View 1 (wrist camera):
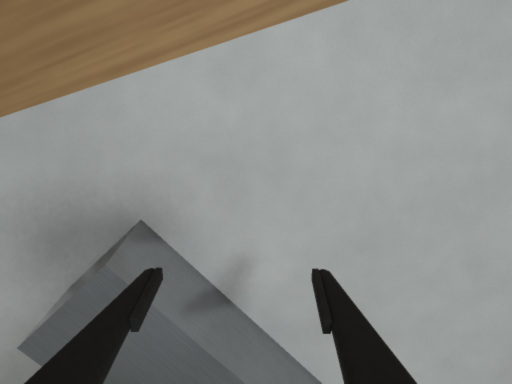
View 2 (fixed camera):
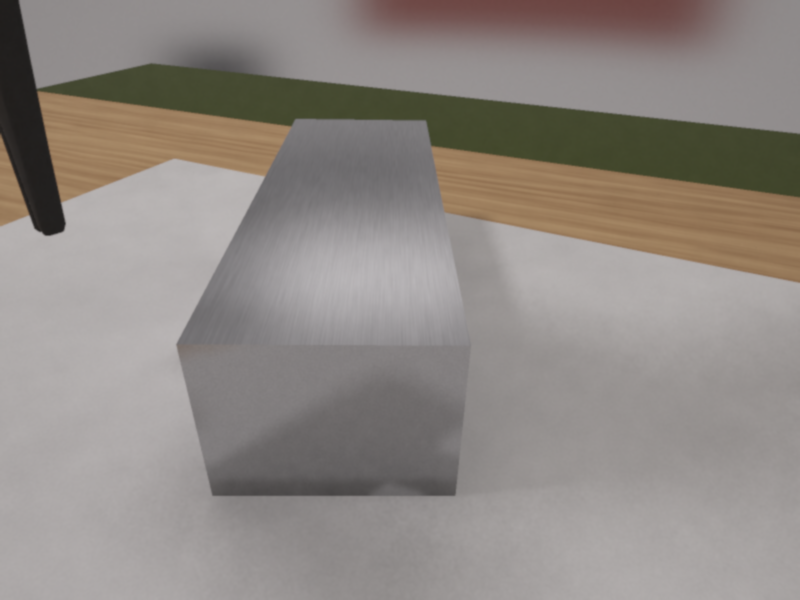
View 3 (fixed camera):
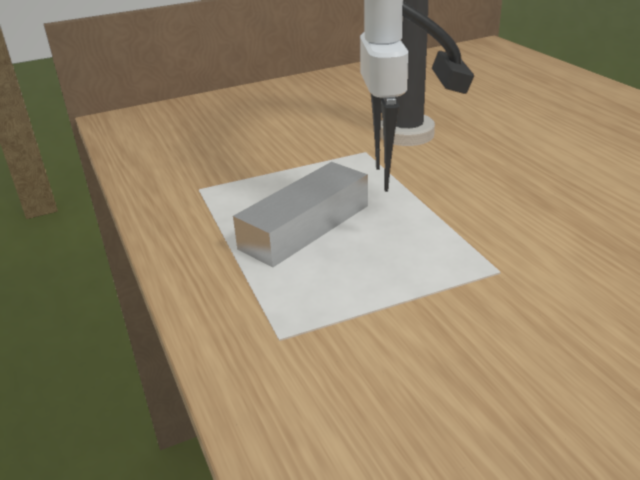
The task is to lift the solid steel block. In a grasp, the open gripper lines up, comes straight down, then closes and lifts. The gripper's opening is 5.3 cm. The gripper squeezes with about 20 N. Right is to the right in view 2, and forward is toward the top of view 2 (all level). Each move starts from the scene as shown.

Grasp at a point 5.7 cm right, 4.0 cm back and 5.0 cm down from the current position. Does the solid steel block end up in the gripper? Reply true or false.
false

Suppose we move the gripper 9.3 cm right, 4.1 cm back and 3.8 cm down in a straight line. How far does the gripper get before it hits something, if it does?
About 7.7 cm

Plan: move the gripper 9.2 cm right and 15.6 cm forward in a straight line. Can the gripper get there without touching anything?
Yes

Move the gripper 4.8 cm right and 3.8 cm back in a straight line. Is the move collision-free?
Yes.
